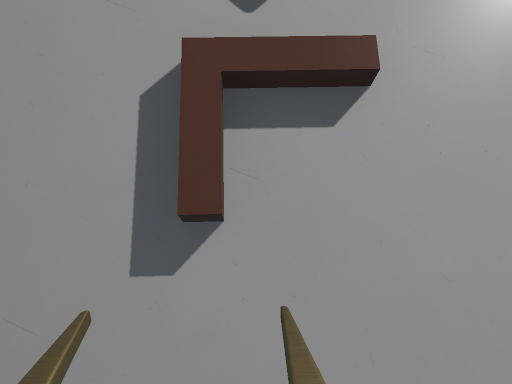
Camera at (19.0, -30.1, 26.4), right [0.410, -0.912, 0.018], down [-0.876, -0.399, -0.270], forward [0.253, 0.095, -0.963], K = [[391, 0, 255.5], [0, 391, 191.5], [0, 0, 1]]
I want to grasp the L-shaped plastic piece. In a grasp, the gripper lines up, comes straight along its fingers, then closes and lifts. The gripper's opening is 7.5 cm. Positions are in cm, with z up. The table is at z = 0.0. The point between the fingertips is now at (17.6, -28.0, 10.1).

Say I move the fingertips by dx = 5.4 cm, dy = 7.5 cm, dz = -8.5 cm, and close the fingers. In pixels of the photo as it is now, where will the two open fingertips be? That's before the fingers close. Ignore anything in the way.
(83, 183) and (198, 181)

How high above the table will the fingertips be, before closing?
1.7 cm

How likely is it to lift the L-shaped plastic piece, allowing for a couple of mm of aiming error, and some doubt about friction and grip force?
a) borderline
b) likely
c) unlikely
c
